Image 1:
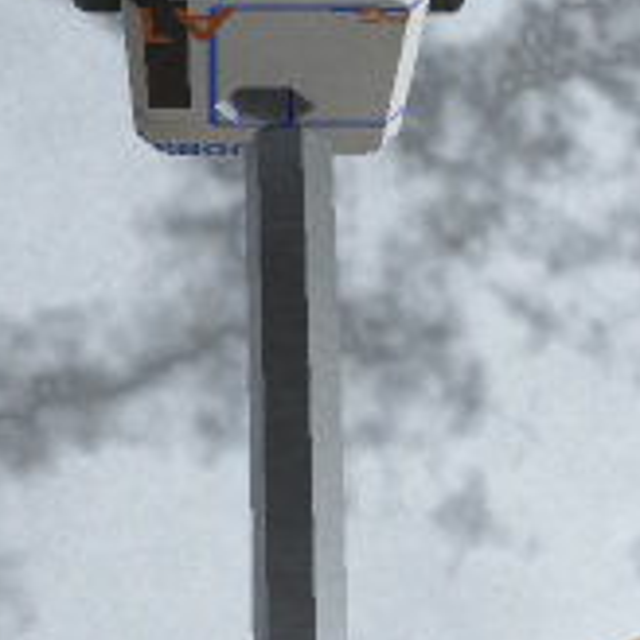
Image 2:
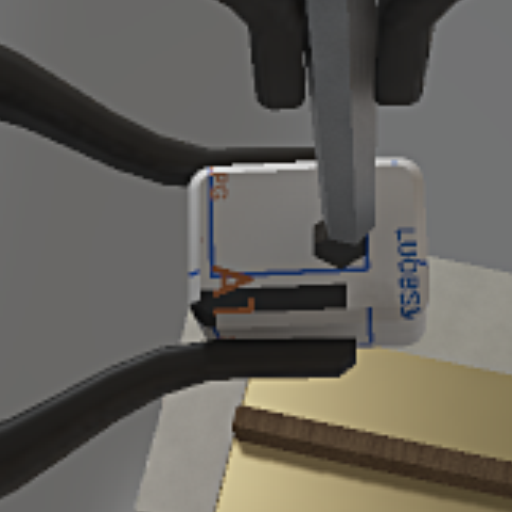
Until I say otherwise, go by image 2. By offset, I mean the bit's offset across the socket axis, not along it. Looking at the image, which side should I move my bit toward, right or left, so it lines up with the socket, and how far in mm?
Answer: Left, 1 mm
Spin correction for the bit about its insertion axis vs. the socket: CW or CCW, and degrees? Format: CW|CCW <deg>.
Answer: CW 14
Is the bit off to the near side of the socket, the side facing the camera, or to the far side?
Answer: far
